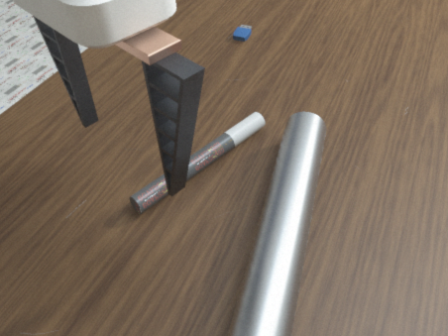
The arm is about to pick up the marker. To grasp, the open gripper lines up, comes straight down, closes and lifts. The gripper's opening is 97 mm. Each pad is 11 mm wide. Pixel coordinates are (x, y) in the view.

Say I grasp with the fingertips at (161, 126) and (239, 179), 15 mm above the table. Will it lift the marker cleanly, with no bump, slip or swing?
No
